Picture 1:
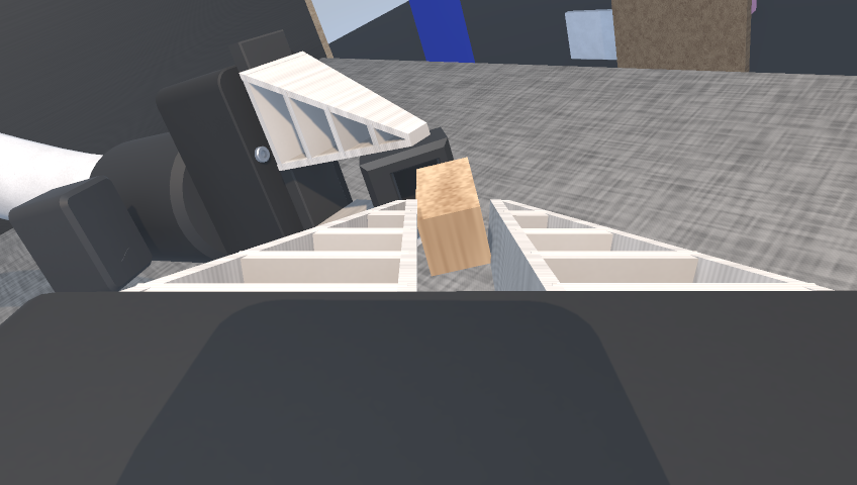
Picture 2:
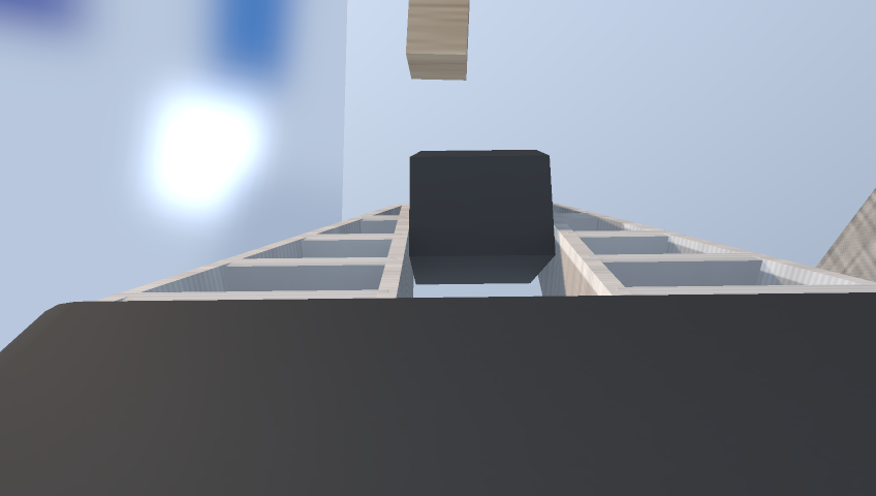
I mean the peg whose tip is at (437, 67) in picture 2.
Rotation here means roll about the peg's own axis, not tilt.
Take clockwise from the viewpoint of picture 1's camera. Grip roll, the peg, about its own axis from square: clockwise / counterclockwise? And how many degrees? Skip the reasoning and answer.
14° counterclockwise
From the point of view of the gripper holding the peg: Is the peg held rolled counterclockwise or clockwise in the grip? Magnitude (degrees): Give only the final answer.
14° counterclockwise
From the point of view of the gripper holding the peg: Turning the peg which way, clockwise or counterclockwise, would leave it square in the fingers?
Clockwise
